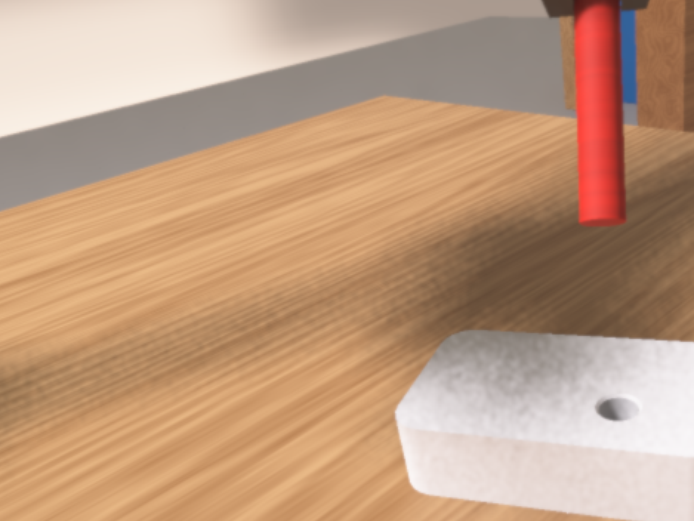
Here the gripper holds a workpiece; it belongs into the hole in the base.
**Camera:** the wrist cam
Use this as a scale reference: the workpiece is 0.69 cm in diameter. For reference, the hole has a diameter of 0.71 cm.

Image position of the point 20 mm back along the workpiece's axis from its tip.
(599, 88)
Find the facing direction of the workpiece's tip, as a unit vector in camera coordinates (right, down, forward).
[0.02, 1.00, -0.04]
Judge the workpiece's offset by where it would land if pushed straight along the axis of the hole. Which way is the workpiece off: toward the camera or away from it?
Toward the camera, 3.5 mm.
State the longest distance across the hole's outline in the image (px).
41
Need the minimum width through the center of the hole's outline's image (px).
24
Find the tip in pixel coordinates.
(602, 222)
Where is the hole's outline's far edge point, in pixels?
(617, 395)
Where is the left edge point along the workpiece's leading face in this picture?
(579, 223)
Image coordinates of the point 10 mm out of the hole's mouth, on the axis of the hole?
(616, 358)
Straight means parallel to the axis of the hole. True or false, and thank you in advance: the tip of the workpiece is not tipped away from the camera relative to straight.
True
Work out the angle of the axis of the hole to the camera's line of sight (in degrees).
54
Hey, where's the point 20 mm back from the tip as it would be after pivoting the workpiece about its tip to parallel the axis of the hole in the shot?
(596, 82)
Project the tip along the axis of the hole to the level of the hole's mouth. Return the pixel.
(611, 419)
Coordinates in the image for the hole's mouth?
(618, 406)
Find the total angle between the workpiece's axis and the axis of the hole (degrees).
32
